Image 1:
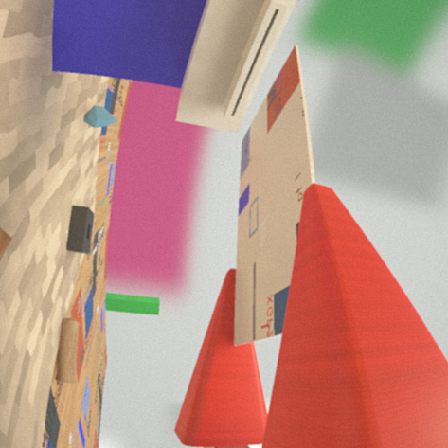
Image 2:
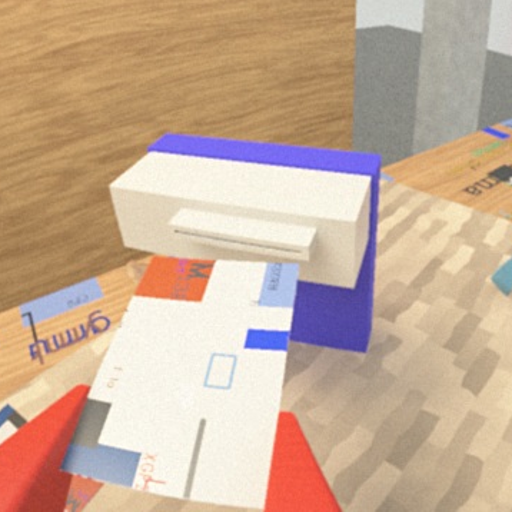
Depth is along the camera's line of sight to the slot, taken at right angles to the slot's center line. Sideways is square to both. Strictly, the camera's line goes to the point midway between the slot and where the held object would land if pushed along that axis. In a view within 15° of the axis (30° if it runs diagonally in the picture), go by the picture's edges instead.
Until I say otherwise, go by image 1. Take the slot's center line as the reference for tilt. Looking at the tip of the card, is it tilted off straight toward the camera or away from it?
Toward

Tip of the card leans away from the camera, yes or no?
No

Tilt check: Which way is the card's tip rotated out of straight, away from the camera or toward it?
The tip is rotated 8° toward the camera.

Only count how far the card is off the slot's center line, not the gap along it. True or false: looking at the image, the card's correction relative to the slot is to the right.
False

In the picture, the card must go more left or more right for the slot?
More left

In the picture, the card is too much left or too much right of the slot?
Too much right

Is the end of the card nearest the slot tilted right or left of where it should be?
right

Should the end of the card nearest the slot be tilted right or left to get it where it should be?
left

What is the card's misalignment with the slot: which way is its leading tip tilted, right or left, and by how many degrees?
Right, 8 degrees

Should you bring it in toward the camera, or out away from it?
In toward the camera
